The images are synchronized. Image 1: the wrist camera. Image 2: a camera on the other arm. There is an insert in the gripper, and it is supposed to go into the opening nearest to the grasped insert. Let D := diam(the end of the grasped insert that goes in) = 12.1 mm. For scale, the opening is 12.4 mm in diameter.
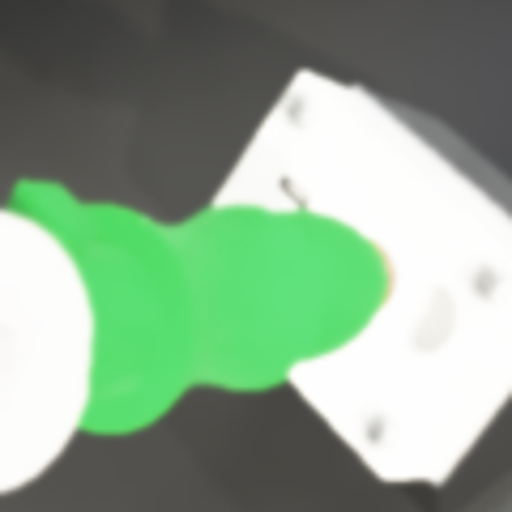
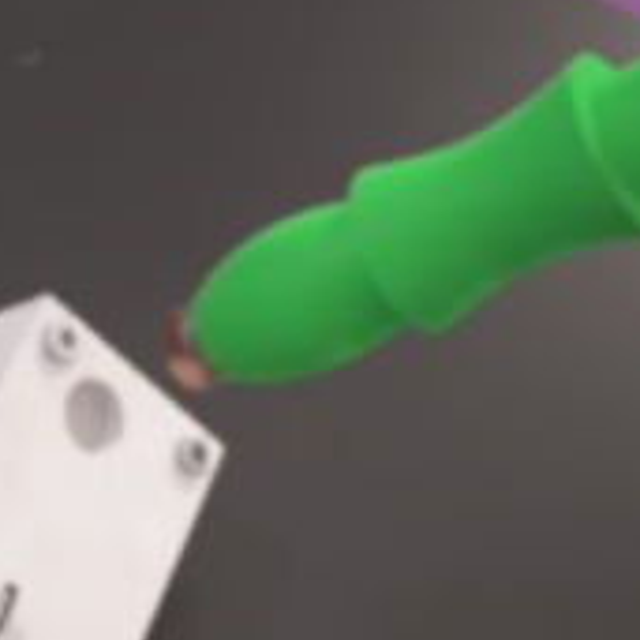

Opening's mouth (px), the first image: (425, 317)
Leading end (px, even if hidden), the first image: (361, 276)
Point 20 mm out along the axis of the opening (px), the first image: (356, 306)
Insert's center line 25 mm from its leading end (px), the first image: (279, 289)
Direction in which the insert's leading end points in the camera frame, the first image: [0.29, -0.18, 0.94]
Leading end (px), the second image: (188, 350)
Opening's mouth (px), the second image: (94, 416)
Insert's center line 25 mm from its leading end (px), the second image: (336, 281)
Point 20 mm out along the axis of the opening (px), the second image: (180, 394)
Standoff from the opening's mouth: 26.8 mm
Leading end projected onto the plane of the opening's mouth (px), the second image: (72, 385)
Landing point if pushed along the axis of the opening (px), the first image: (453, 294)
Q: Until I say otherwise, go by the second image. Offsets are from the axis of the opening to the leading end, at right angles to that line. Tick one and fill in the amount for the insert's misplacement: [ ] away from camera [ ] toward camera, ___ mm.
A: Toward camera, 2.7 mm
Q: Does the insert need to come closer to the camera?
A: No.
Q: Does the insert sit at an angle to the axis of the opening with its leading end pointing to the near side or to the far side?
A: Near side
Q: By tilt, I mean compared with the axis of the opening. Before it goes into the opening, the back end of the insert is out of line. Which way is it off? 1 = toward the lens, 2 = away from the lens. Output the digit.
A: 2
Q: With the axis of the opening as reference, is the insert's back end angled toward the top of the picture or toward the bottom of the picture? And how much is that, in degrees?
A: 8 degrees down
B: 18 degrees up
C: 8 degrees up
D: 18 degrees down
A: C
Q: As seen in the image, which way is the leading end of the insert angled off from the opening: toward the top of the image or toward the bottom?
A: bottom
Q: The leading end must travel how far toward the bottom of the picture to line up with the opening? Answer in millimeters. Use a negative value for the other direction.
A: +5.7
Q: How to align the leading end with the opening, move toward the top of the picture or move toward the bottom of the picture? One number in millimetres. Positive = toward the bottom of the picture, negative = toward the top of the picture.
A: +5.7
